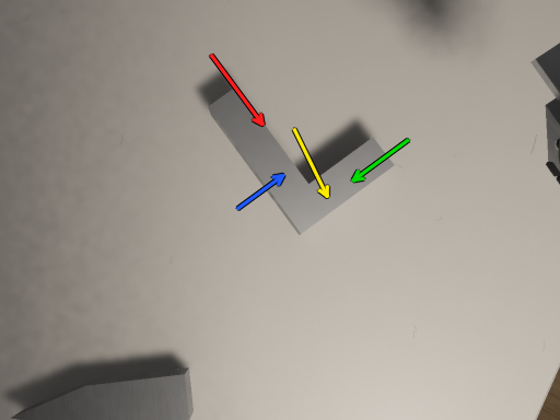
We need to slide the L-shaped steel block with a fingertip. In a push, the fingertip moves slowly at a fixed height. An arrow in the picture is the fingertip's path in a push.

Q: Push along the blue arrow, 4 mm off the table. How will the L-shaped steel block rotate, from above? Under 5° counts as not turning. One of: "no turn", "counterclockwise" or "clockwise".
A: no turn
